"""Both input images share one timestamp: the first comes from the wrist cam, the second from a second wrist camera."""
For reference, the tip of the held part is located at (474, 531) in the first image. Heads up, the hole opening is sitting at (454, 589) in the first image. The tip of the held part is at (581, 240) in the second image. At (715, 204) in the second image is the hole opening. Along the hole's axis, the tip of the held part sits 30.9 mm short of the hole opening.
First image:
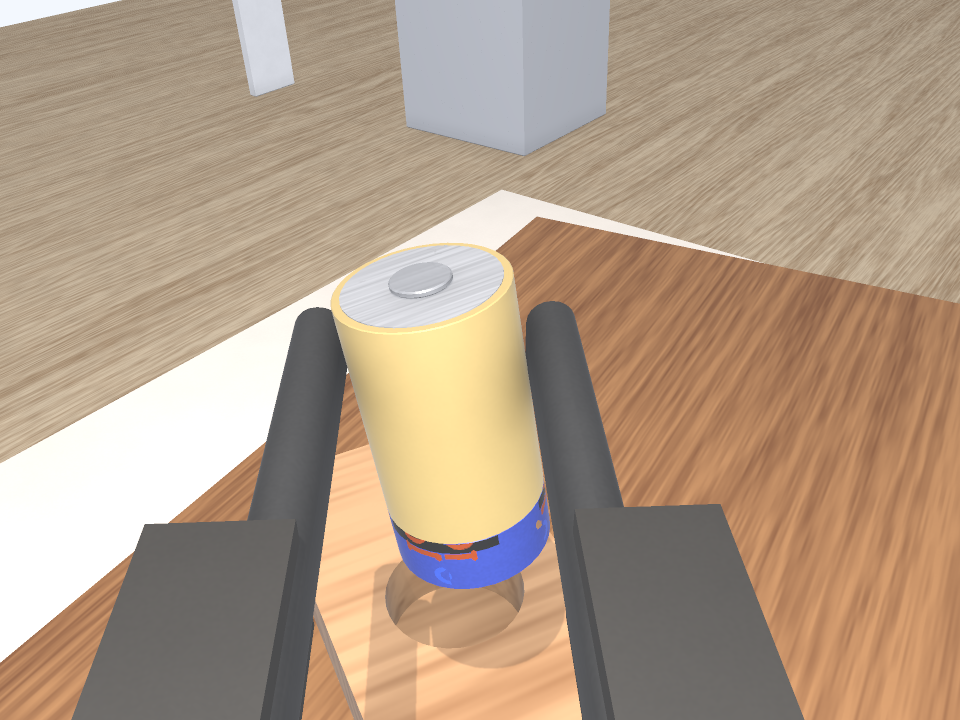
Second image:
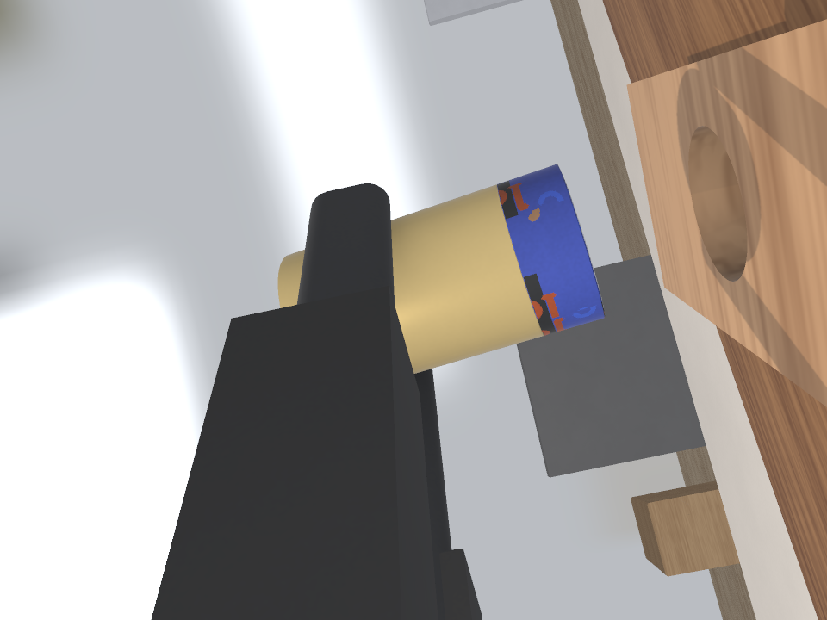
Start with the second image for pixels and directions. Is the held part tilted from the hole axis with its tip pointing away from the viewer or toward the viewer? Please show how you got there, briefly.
If it were straight, the held part would be seen about 83° from end-on
It's seen about 88° from end-on
Its tail end leans 88 - 83 = 5° away from the viewer, so its tip points toward the viewer
Answer: toward

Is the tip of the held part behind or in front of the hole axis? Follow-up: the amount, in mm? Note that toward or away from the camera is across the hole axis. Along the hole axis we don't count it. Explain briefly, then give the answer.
The second image: tip at (581, 240), hole at (715, 204)
The first image: tip at (474, 531), hole at (454, 589)
Let g be the gap along the axis, d the offset away from the second image's camera, and s the offset downward in the second image
s ≈ 0.9 mm
In the second image it looks 26.1 mm out along the axis: 0.96 g + 0.28 d = 26.1
In the first image it looks 5.3 mm across the axis (right is positive): -0.49 d - 0.87 s = 5.3
Solving: g = 30.8 mm, d = -12.4 mm
Answer: in front, 12.4 mm

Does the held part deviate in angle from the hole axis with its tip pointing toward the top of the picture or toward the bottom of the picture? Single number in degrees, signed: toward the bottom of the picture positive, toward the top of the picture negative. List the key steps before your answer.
Tip at (581, 240)
30 mm back along its center line: (443, 284)
If it were straight, that would be at (439, 274)
The difference has a component of 10.5 px toward the bottom of the picture
At about 4.73 px/mm, that's 10.5 / 4.73 = 2.2 mm
Its tail end leans asin(2.2 / 30) = 4° that way, so its tip points toward the top of the picture
Answer: -4
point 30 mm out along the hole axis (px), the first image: (446, 500)
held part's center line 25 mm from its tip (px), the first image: (454, 440)
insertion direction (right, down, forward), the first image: [0.04, 0.83, 0.56]
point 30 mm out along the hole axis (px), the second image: (578, 237)
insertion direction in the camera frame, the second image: [0.97, -0.23, -0.12]
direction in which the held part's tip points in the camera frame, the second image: [0.94, -0.29, -0.20]
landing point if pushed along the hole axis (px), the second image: (734, 204)
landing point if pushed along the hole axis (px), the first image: (480, 624)
